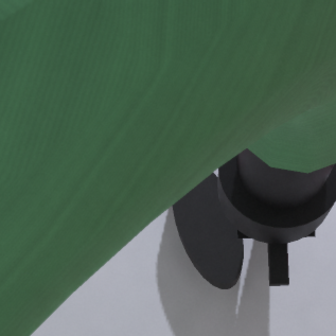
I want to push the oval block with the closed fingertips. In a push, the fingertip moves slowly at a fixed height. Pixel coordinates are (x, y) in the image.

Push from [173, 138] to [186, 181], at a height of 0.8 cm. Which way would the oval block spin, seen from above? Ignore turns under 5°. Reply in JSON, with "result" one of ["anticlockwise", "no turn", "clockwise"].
{"result": "no turn"}
